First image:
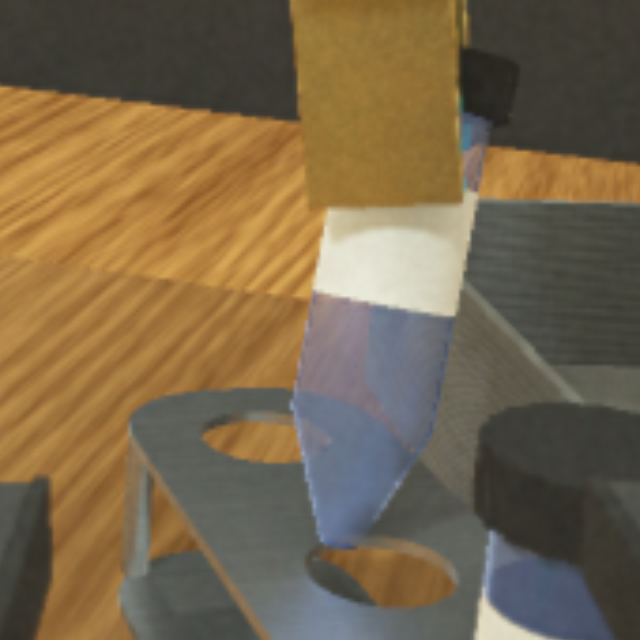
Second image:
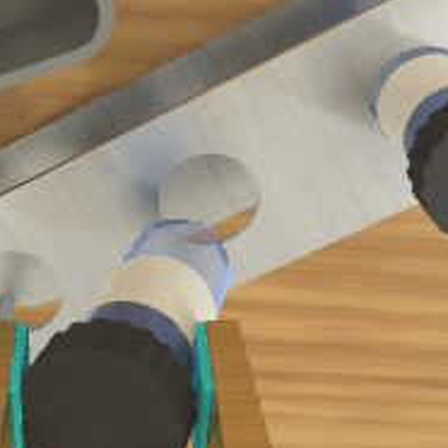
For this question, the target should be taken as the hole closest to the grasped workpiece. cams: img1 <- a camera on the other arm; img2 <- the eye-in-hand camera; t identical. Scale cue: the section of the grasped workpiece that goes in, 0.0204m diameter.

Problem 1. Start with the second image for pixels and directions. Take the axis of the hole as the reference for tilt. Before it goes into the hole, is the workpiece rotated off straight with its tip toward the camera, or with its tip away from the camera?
It's rotated with its tip away from the camera.
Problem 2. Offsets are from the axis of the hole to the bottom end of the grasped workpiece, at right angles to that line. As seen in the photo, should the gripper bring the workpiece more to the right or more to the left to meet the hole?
It should bring it more to the right.
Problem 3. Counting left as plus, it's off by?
3.6 mm
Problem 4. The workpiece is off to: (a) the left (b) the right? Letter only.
a
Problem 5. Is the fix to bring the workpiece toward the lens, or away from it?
Toward the lens, 5.9 mm.
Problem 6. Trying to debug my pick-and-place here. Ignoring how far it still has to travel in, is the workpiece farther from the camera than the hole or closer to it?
Farther
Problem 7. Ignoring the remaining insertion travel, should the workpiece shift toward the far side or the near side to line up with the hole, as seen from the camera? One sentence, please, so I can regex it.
It should shift toward the near side.
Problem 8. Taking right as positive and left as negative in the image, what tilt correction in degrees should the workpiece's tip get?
-15°
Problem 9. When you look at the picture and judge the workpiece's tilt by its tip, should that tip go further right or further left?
The tip should go further left.
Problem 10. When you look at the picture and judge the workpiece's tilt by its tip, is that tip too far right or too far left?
The tip is too far right.
